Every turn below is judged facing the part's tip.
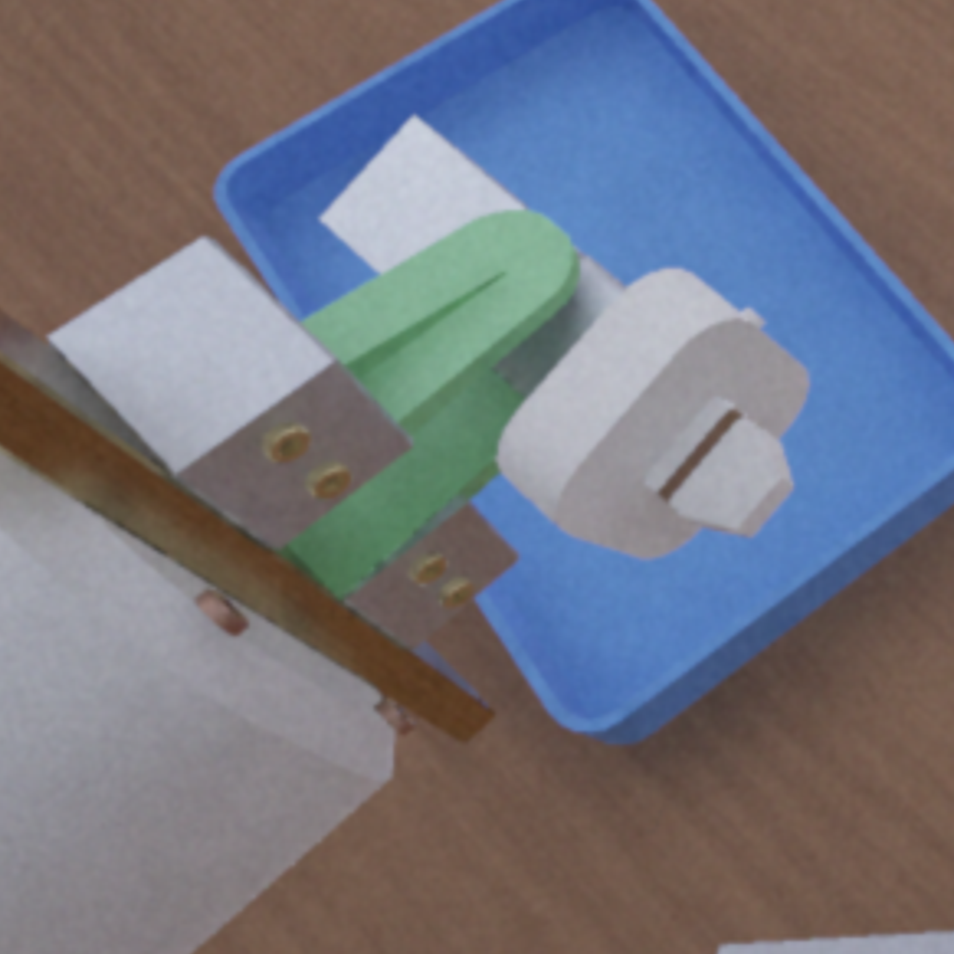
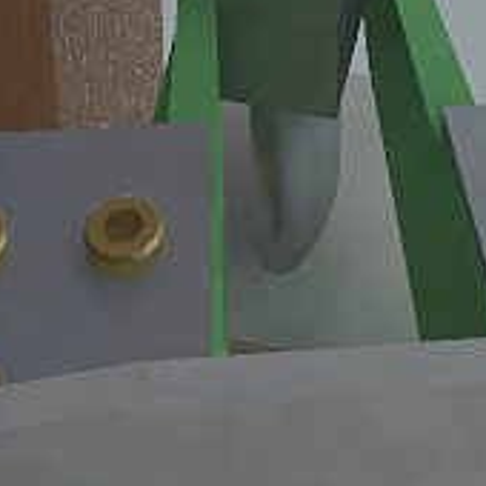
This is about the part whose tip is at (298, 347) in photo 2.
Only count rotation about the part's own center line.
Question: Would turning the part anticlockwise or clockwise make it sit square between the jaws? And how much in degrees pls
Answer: 18 deg clockwise
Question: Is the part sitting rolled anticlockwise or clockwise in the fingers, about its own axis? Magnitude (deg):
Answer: 18 deg anticlockwise
